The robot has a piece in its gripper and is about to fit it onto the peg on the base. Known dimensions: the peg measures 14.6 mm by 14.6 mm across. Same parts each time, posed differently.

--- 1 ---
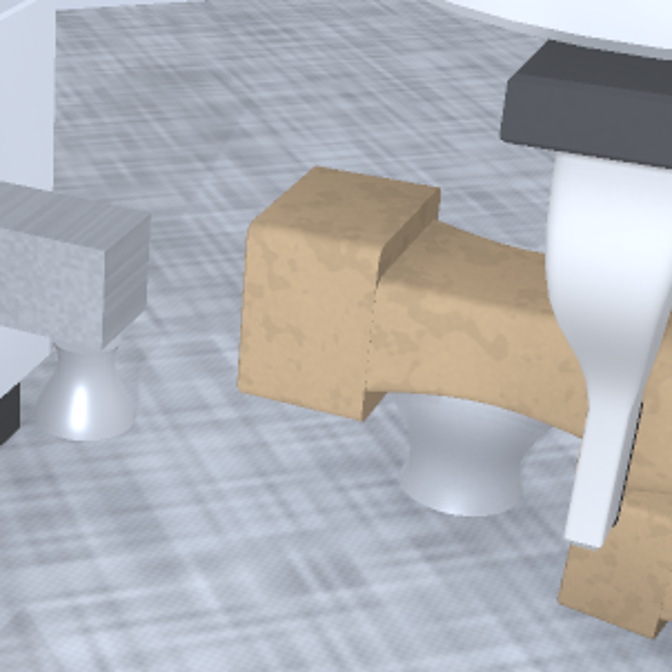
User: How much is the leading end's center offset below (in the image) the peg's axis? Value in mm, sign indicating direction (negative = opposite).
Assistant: -5
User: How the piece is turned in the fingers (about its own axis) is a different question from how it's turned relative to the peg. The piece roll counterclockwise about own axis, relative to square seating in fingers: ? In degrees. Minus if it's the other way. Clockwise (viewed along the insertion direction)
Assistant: 0
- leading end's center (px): (276, 277)
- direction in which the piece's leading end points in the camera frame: [-0.87, -0.26, 0.42]

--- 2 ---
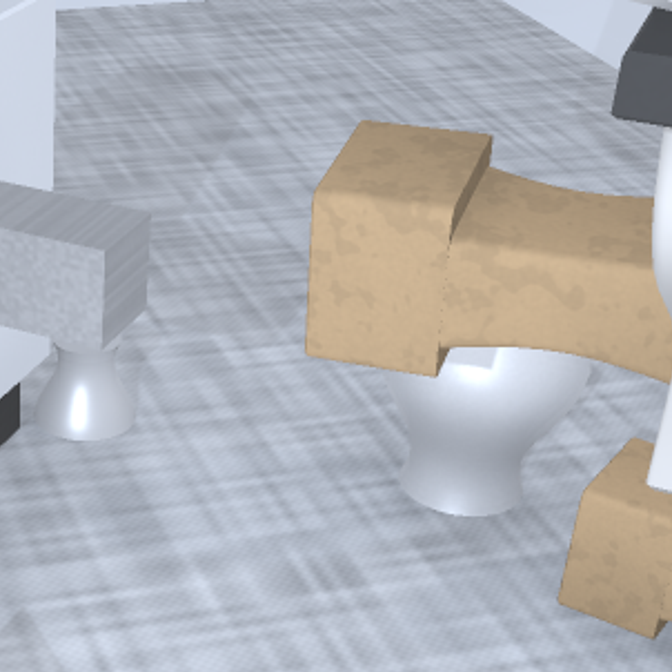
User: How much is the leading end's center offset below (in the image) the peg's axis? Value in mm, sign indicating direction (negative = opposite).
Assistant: -11
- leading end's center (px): (333, 237)
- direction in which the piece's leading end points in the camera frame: [-0.91, -0.20, 0.36]

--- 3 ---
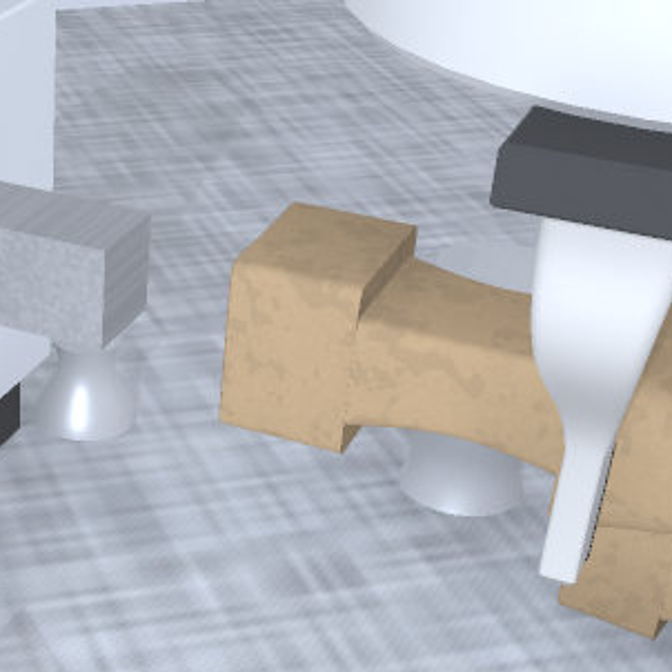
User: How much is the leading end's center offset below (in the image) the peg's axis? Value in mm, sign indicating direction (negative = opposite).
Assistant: 0
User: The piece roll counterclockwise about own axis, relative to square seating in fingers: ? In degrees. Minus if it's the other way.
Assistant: 0
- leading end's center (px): (257, 311)
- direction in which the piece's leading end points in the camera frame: [-0.88, -0.27, 0.39]

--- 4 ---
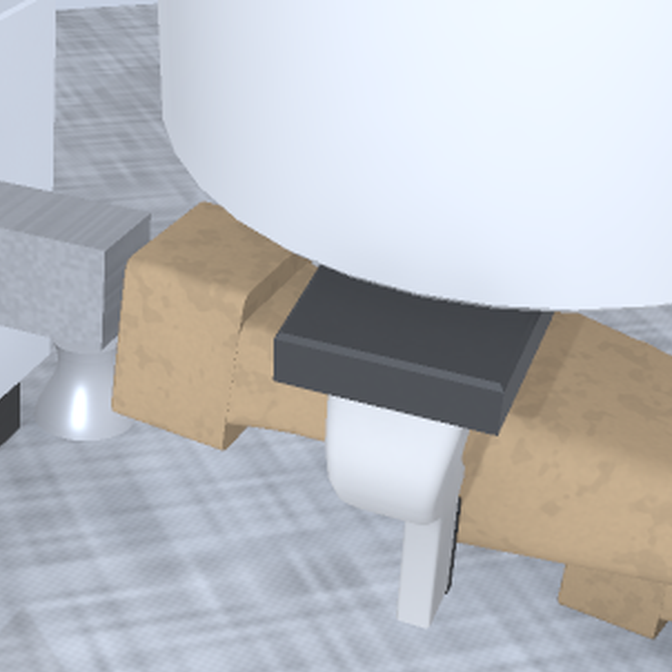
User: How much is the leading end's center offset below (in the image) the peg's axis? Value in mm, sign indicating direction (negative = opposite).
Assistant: 2
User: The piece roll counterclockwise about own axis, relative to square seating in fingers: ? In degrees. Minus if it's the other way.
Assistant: -12
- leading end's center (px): (157, 305)
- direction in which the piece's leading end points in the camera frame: [-0.86, -0.34, 0.38]

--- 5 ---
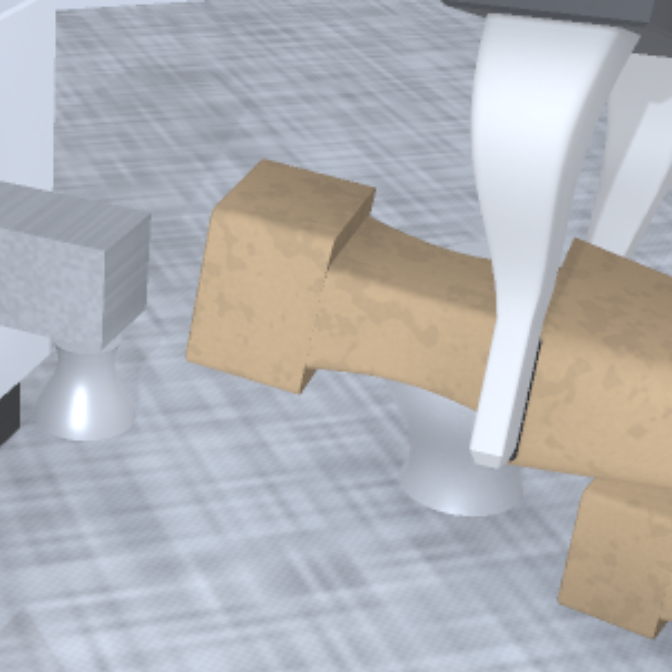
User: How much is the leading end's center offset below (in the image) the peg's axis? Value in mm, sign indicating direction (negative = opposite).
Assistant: -6
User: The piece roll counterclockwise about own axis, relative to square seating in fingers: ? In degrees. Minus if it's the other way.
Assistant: 16
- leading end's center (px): (224, 258)
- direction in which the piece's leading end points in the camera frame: [-0.91, -0.31, 0.28]

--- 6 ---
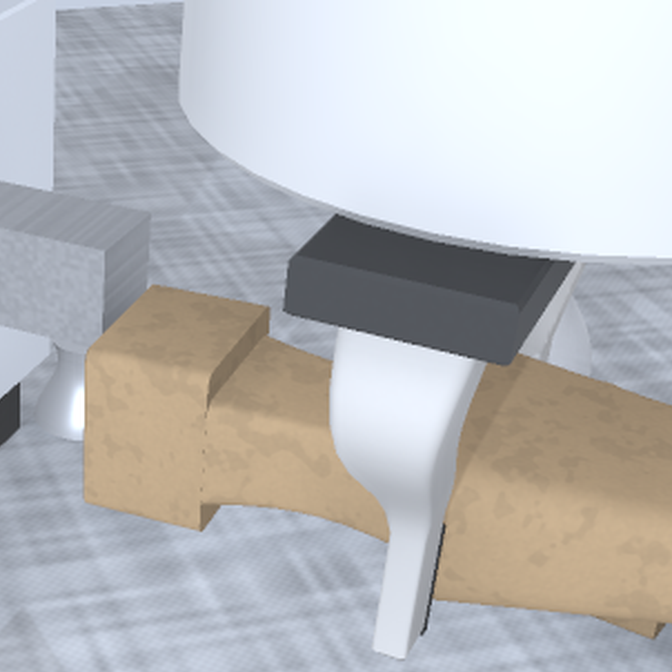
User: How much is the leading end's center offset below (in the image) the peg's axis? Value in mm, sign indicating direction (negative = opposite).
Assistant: 15
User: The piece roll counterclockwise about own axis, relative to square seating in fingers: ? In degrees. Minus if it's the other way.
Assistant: 0
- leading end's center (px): (118, 392)
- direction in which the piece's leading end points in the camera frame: [-0.90, -0.24, 0.37]

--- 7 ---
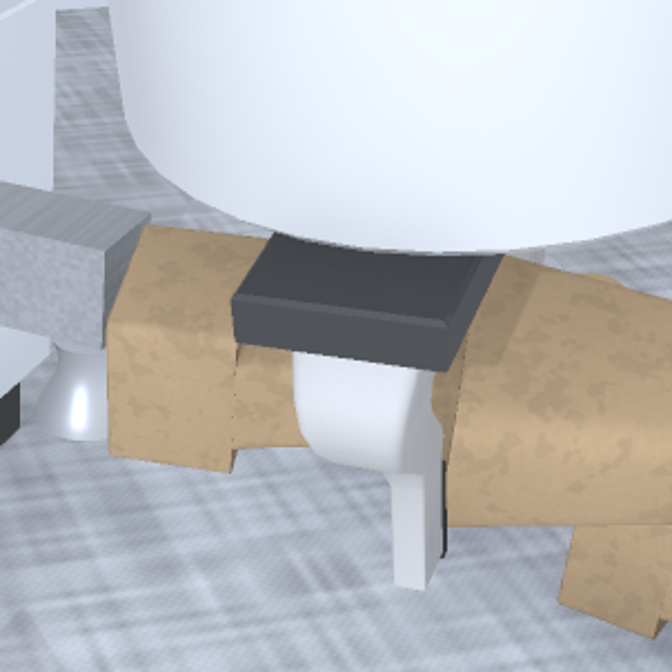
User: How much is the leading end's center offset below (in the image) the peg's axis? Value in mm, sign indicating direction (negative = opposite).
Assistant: 8
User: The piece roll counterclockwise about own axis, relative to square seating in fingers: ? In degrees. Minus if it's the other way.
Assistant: 0
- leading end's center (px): (126, 340)
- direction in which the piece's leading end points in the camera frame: [-0.96, -0.15, 0.22]

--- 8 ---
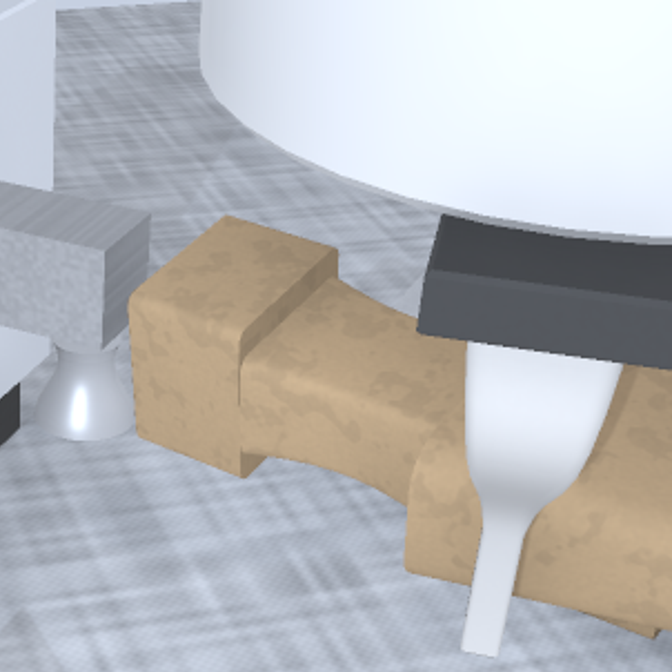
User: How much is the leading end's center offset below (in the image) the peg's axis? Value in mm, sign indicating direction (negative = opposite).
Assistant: 4
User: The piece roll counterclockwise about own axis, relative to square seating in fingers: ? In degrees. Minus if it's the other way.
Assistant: 7
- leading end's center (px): (181, 326)
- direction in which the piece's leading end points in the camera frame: [-0.78, -0.35, 0.52]
